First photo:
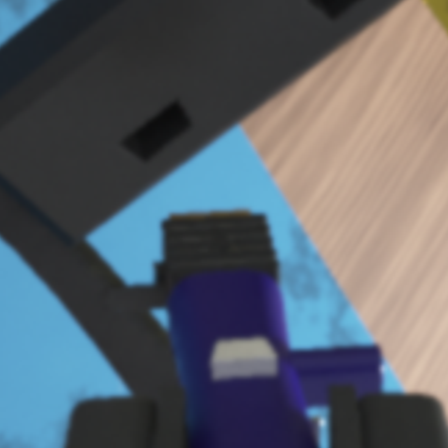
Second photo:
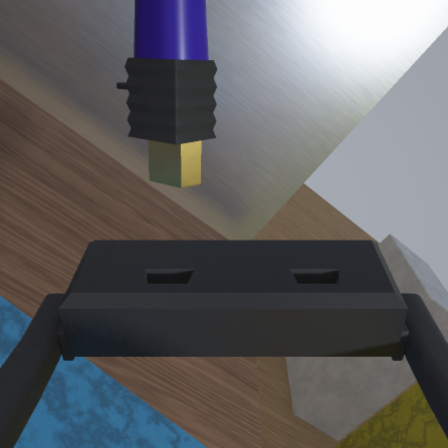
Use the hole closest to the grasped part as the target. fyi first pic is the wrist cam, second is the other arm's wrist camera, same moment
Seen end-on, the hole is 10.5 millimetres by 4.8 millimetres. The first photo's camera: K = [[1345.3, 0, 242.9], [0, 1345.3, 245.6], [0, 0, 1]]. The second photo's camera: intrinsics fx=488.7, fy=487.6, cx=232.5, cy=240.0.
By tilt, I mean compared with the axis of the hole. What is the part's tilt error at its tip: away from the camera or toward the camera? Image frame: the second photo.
The tip is off by 11° toward the camera.
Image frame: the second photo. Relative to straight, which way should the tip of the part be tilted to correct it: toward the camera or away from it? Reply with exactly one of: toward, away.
away
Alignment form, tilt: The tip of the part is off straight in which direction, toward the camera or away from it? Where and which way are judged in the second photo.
The tip is off straight by 11° toward the camera.
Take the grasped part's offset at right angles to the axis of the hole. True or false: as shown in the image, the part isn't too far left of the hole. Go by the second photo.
True
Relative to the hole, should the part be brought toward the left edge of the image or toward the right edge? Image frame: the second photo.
It should be brought toward the left edge.
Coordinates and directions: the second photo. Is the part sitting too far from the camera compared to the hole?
No
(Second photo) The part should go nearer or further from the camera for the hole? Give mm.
Further, 2 mm.
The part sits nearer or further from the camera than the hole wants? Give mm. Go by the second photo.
Nearer, 2 mm.
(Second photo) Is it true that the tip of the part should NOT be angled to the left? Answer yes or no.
yes
